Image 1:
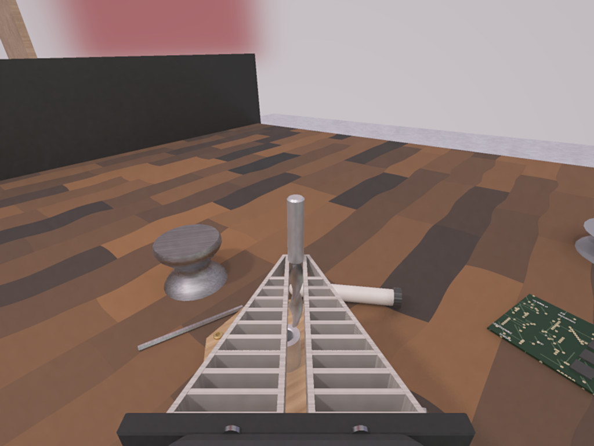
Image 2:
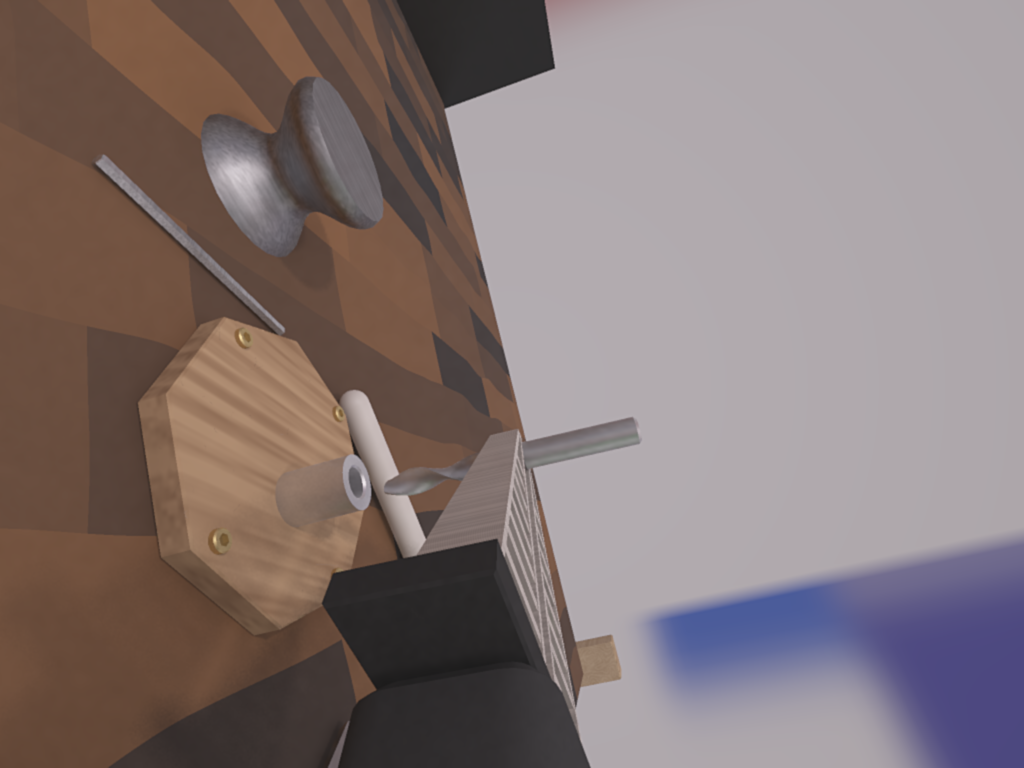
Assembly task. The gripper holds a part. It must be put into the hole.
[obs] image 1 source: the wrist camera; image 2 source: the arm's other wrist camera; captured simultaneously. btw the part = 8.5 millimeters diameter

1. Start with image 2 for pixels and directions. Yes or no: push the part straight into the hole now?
No. Move the part 0.4 cm up in the image and 0.6 cm towards the camera. Then push it straight in.
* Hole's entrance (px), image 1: (285, 334)
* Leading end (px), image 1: (295, 322)
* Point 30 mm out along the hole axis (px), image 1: (282, 296)
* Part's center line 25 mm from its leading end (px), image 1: (295, 289)
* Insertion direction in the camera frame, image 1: [0.04, 0.88, 0.47]
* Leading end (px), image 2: (388, 486)
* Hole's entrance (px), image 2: (357, 482)
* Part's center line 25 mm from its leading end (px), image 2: (462, 470)
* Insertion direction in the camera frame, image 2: [-0.95, 0.27, 0.14]
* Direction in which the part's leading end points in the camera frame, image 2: [-0.96, 0.24, 0.13]
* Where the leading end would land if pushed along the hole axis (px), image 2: (368, 492)
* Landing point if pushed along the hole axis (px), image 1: (296, 331)
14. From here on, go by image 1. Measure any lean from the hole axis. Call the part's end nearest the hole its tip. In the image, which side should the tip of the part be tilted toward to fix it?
Right
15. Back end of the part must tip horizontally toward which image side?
Left
